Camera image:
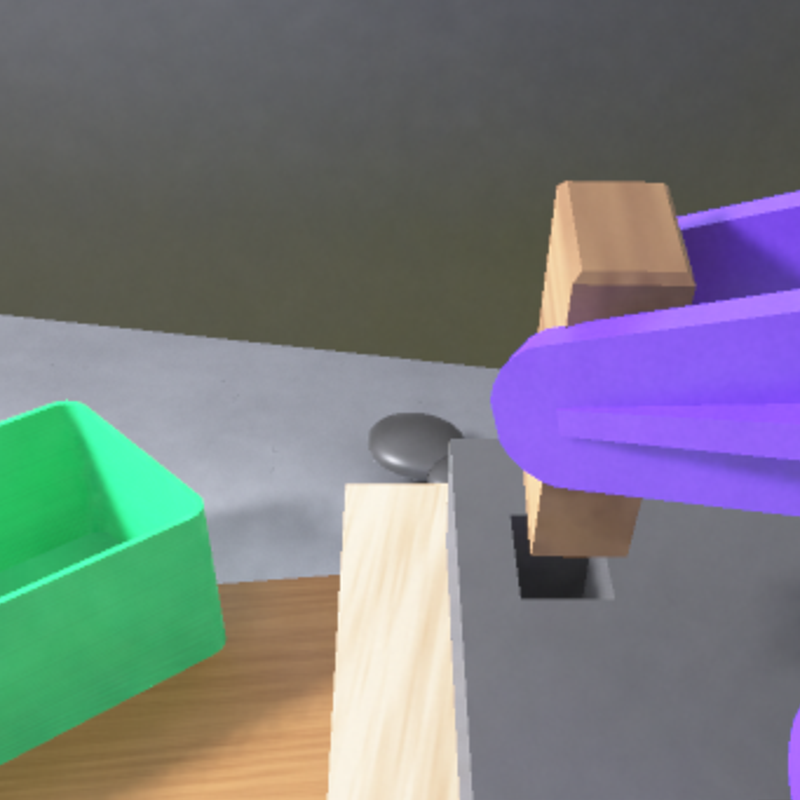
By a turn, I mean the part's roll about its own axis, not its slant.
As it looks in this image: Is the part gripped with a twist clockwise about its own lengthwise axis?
no
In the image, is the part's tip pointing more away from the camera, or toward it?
away
